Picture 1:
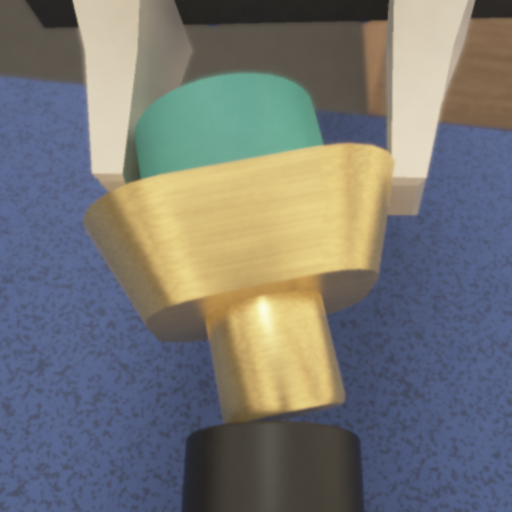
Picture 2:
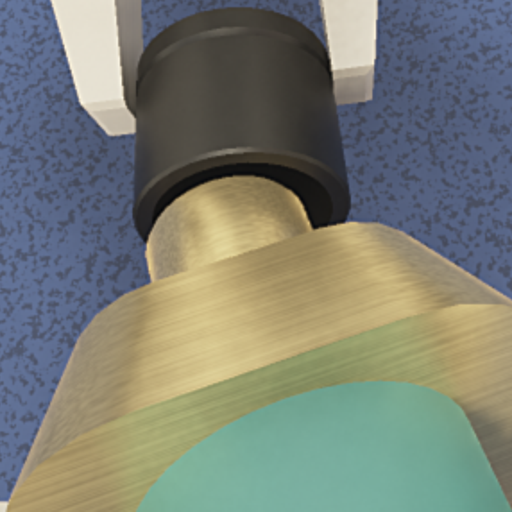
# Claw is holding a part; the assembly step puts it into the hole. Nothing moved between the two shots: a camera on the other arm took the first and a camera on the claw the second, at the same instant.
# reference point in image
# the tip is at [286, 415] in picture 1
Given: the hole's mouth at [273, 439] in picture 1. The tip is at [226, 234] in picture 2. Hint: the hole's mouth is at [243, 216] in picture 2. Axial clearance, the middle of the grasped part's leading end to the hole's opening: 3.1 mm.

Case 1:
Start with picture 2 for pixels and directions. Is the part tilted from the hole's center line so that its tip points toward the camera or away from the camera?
away
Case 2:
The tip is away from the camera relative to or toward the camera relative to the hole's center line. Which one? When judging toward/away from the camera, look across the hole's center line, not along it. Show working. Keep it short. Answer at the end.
Picture 2: tip at [226, 234], hole at [243, 216]
Picture 1: tip at [286, 415], hole at [273, 439]
Let g be the gap along the axis, d the offset away from picture 2's camera, and s the offset to the right in picture 2
s ≈ -2.2 mm
In picture 2 it looks 1.8 mm out along the axis: 0.84 g + 0.55 d + 0.01 s = 1.8
In picture 1 it looks 3.4 mm out along the axis: 0.98 g - 0.18 d - 0.02 s = 3.4
Solving: g = 3.1 mm, d = -1.5 mm
Final answer: toward
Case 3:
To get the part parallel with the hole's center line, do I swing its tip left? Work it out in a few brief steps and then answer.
Tip at [226, 234]
30 mm back along its center line: [298, 466]
If it were straight, that would be at [239, 504]
The difference has a component of 60.4 px right
At about 10.65 px/mm, that's 60.4 / 10.65 = 5.7 mm
Its rear end leans asin(5.7 / 30) = 11° that way, so its tip points left
Final answer: no
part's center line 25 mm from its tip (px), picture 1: [253, 261]
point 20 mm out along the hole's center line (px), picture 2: [253, 376]
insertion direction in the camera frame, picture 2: [-0.11, -0.72, 0.69]
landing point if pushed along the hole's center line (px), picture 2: [225, 211]
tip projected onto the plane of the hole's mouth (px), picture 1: [286, 437]
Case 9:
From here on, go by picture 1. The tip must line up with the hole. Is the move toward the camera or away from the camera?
away
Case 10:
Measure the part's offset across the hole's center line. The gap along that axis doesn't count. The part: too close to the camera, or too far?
Too close
